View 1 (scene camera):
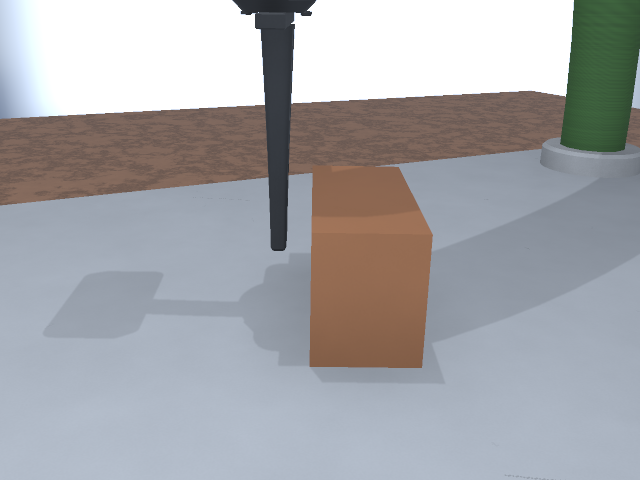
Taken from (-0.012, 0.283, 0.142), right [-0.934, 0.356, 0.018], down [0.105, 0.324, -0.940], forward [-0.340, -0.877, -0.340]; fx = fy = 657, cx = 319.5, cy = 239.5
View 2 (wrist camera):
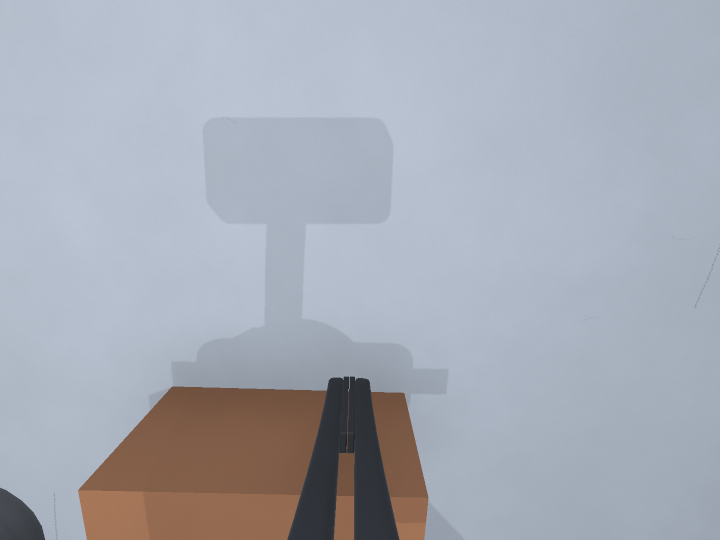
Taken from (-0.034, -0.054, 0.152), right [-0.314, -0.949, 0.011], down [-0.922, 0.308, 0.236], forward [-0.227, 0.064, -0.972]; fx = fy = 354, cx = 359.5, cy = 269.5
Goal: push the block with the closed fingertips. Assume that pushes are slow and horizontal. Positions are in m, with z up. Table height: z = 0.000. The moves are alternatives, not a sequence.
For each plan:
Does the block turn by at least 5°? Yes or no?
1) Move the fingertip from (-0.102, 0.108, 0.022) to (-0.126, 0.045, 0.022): No
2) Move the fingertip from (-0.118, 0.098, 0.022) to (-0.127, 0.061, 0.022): No
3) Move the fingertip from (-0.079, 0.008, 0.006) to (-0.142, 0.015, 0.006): No
